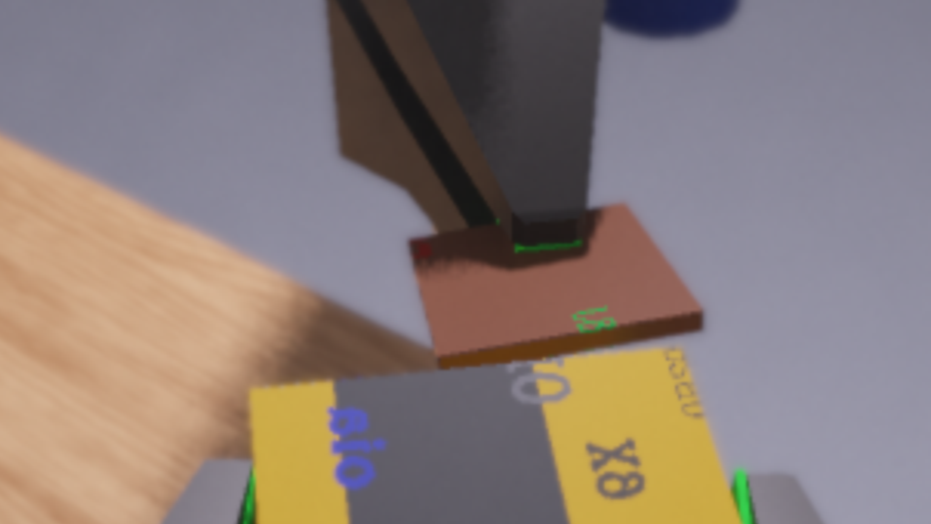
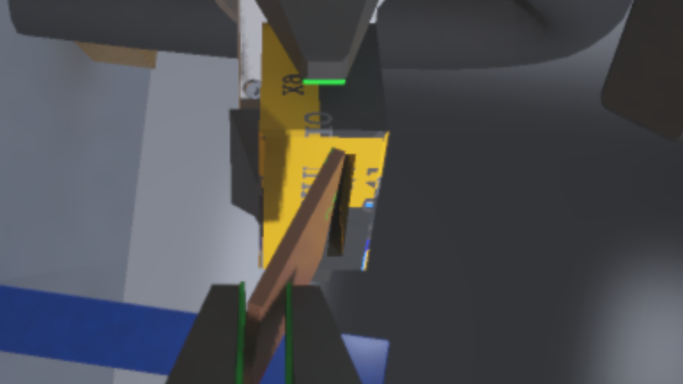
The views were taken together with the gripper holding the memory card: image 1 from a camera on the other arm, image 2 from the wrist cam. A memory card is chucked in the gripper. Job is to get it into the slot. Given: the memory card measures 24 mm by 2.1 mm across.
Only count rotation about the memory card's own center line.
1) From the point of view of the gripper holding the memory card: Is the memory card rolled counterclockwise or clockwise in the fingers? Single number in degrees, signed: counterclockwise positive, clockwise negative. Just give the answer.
-5

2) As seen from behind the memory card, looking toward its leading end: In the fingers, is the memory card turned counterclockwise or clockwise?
clockwise
